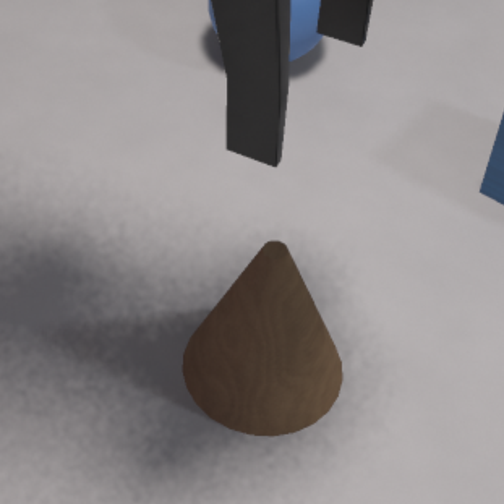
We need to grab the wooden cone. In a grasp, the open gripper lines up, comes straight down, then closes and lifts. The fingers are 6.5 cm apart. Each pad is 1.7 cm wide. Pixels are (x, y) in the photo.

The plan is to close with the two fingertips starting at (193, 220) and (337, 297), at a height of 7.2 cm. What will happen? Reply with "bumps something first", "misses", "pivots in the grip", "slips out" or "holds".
holds
